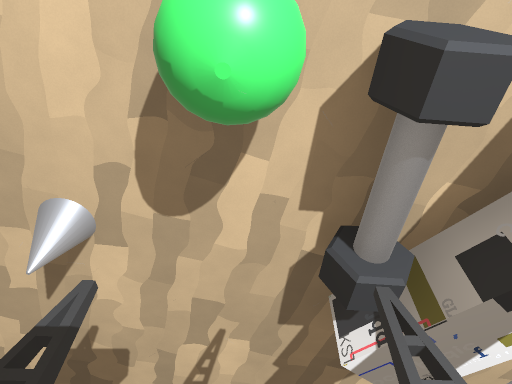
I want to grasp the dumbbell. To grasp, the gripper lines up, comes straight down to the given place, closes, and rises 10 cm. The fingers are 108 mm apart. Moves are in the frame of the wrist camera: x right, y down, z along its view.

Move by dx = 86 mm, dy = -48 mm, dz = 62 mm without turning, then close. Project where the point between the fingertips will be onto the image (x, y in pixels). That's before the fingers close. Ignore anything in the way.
(390, 173)

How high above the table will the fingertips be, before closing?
21 mm

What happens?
It's held firmly, and lifts cleanly.

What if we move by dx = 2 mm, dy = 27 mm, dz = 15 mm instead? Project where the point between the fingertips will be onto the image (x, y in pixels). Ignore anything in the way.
(240, 339)

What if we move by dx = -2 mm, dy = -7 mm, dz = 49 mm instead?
(236, 248)

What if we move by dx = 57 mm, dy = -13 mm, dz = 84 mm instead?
(331, 229)

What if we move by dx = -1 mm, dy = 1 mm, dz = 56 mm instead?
(238, 260)

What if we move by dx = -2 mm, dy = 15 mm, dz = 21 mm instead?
(232, 307)

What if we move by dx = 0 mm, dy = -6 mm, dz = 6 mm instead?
(235, 267)

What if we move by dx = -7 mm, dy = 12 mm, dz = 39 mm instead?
(225, 288)
